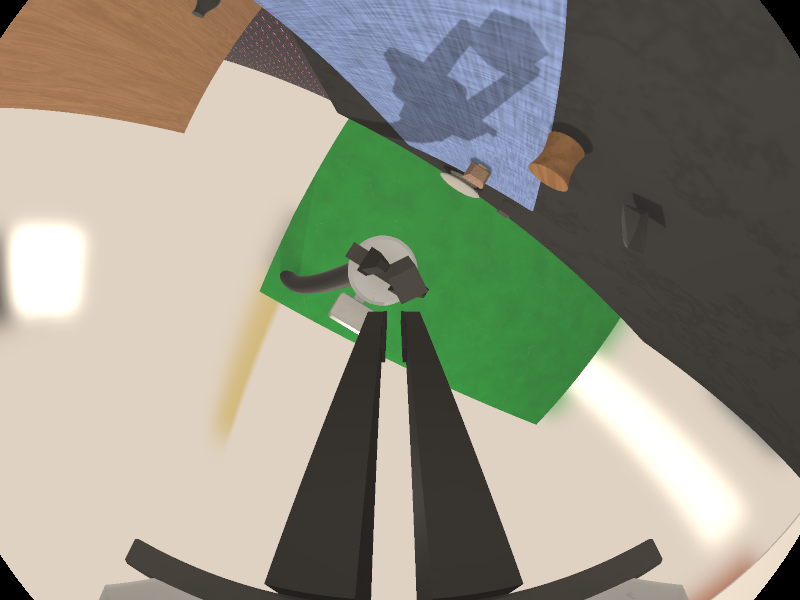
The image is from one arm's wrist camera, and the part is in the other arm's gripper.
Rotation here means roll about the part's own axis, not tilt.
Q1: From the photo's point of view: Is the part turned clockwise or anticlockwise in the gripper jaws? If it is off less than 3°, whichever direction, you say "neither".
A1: clockwise
